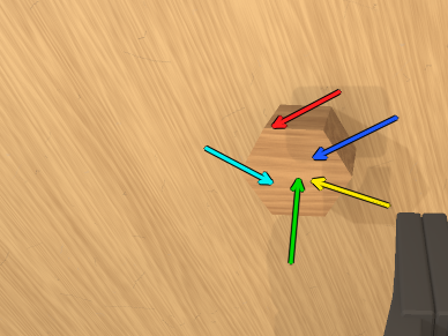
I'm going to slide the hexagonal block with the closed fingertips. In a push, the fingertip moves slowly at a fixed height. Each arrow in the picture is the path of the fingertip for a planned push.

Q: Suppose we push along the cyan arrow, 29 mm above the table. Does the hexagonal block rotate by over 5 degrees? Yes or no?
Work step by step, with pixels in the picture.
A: The push goes from [206, 148] to [270, 182].
In the picture, it goes mostly right.
The center of mass is at [302, 159]. Projected to the push's height, it's at [298, 169].
The push's line passes below the center of mass.
Pushing right, below the center of mass, turns it counterclockwise.
Answer: Yes
